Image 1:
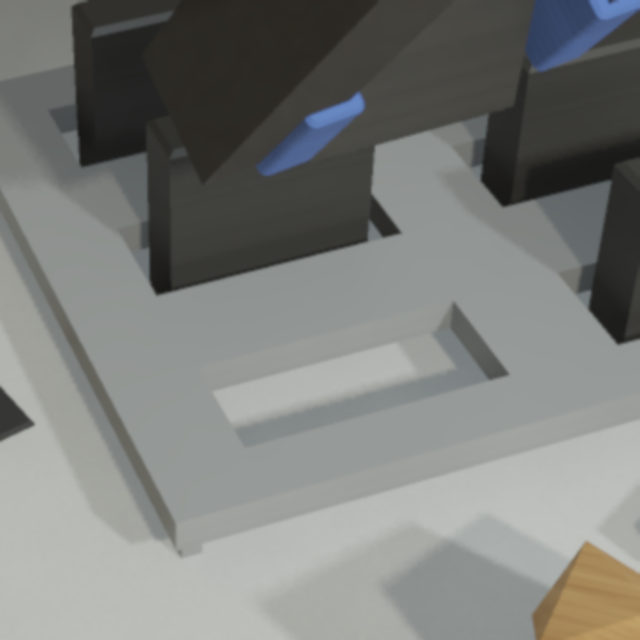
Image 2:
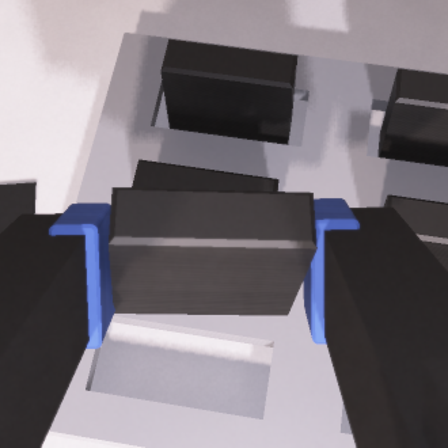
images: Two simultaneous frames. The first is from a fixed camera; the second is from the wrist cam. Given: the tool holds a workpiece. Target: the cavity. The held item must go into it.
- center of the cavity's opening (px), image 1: (353, 371)
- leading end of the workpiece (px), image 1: (390, 121)
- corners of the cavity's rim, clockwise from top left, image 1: (198, 367), (453, 300), (510, 375), (245, 448)
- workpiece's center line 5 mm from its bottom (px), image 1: (396, 86)
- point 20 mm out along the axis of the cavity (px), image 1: (361, 255)
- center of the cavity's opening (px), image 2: (180, 365)
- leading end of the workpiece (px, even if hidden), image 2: (201, 291)
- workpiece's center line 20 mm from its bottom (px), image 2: (208, 247)
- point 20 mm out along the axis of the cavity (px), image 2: (174, 338)
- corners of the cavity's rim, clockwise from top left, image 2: (103, 314), (274, 341), (263, 419), (85, 390)
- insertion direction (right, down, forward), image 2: [0.01, 0.51, 0.86]
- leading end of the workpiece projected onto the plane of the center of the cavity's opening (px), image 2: (208, 346)
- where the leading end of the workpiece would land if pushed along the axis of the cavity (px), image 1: (372, 338)

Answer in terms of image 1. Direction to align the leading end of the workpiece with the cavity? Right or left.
left

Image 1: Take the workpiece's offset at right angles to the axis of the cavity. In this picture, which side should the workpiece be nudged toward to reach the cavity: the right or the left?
It should be nudged toward the left.

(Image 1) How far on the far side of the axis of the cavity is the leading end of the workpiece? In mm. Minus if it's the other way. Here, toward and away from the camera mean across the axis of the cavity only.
6.9

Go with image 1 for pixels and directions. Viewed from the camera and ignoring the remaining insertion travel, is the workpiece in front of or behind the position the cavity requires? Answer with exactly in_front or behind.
behind

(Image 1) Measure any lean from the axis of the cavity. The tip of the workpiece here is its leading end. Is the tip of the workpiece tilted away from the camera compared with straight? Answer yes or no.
no

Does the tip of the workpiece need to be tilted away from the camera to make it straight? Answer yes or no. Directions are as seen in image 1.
yes

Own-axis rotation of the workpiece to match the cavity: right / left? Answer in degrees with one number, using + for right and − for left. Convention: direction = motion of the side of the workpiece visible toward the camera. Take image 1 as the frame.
-10

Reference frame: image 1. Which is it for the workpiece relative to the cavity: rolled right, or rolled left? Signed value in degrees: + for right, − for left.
10

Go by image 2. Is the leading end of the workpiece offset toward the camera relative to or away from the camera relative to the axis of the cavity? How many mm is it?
away, 2.8 mm
